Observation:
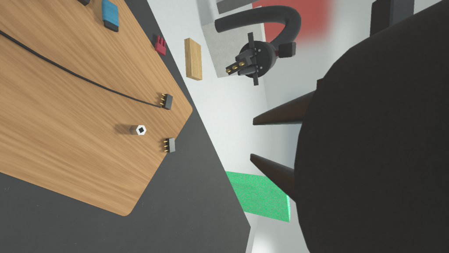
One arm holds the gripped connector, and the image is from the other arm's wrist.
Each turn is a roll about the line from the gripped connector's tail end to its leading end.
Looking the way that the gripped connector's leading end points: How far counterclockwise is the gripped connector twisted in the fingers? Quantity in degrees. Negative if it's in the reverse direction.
-15
